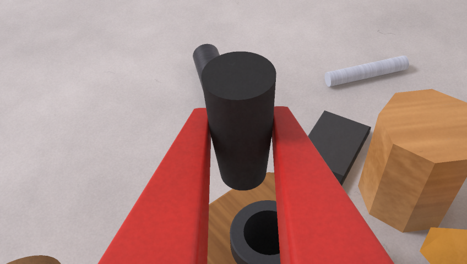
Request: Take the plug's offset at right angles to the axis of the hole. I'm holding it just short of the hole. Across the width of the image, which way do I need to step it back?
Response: To the right.
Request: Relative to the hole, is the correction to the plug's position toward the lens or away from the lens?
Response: Toward the lens
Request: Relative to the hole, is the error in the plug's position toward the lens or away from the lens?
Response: Away from the lens
